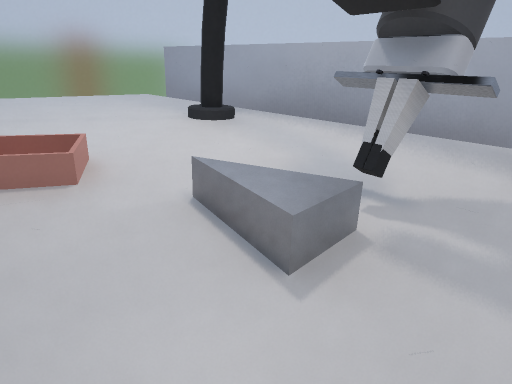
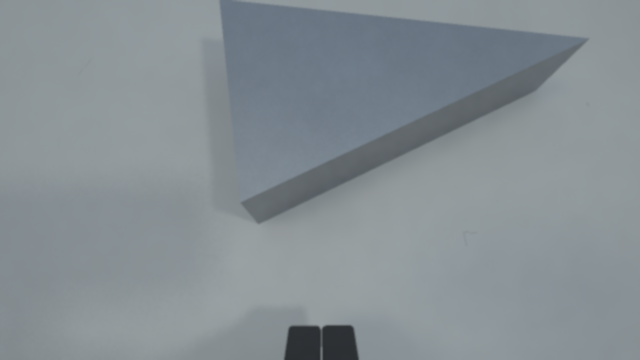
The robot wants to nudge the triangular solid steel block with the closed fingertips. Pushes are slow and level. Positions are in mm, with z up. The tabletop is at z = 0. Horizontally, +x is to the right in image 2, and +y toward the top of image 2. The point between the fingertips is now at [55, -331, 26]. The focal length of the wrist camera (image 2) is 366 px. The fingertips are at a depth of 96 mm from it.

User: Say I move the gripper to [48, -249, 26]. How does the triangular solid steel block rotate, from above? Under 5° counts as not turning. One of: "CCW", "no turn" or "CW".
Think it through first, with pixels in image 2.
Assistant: The push goes from [321, 353] to [298, 79].
In image 2, it goes mostly up.
The center of mass is at [349, 99]. Projected to the push's height, it's at [351, 83].
The push's line passes left of the center of mass.
Pushing up, left of the center of mass, turns it clockwise.
Answer: CW
